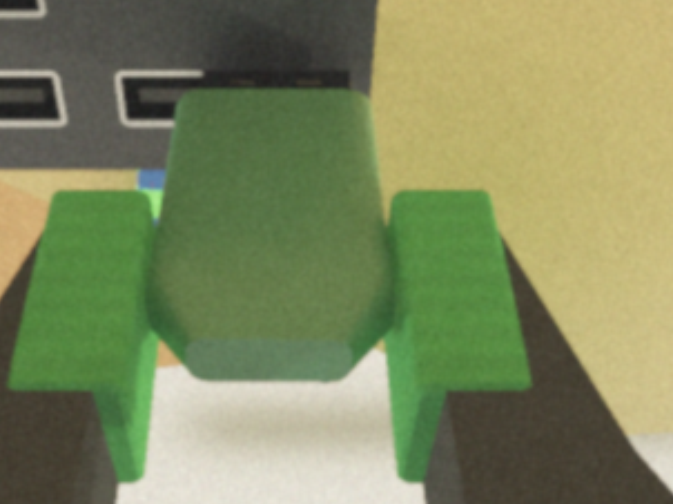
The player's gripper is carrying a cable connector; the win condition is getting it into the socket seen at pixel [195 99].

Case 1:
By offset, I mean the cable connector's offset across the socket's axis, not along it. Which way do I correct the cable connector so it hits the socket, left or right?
left

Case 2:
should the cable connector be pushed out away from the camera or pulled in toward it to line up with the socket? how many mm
pushed out away from the camera, 3.1 mm

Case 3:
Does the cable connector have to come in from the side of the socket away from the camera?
No
